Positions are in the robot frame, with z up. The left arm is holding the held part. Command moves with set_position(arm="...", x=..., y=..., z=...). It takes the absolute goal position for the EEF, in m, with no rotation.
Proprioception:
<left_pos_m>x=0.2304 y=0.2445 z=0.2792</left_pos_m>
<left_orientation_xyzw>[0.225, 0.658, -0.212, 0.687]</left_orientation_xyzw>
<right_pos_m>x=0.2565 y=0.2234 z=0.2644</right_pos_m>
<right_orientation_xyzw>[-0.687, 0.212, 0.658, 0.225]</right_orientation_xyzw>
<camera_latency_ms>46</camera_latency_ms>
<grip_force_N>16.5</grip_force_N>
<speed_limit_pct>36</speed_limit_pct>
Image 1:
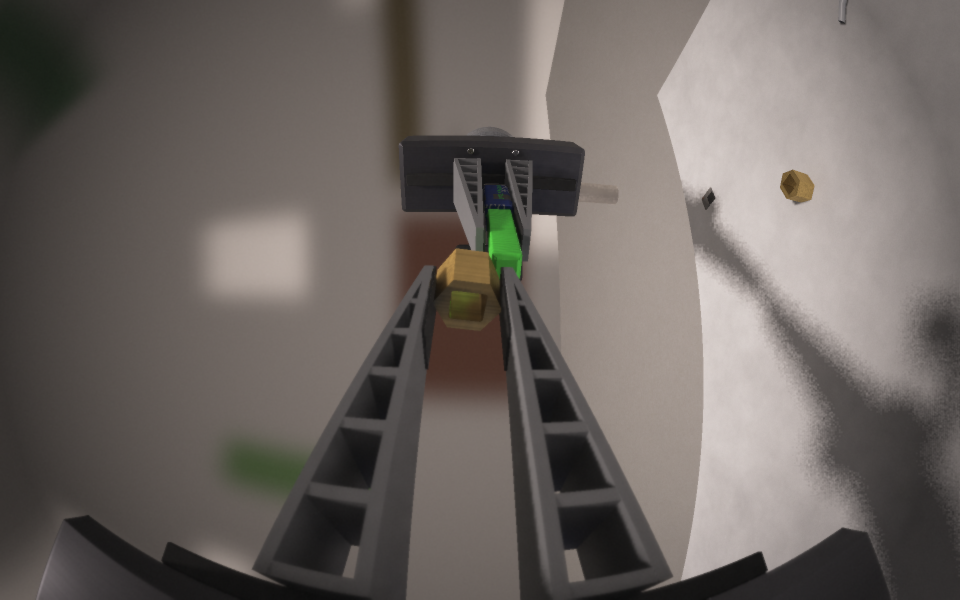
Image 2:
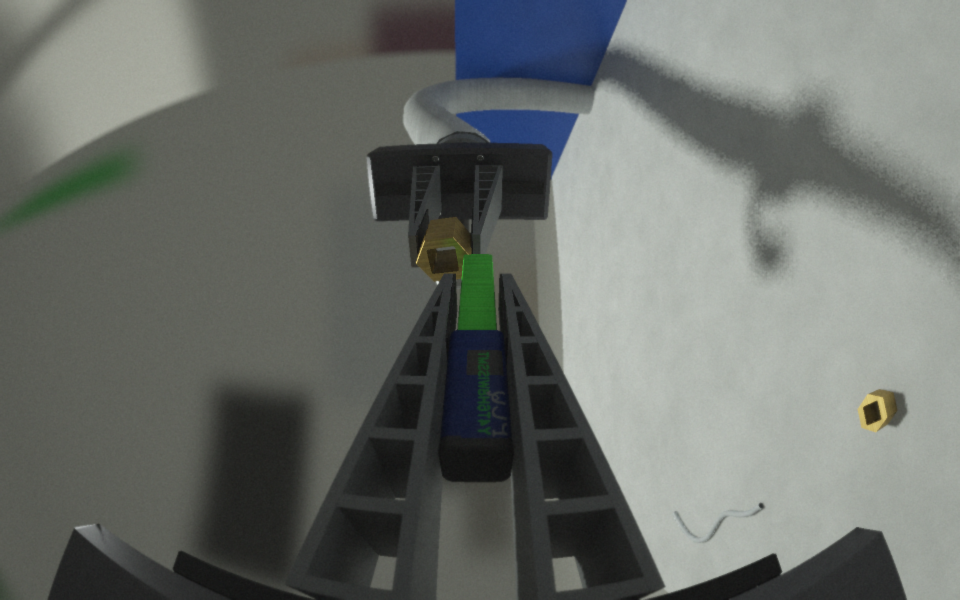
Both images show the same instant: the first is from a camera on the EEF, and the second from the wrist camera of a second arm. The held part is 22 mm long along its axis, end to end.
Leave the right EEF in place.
set_position(arm="right", x=0.2565, y=0.2234, z=0.2644)
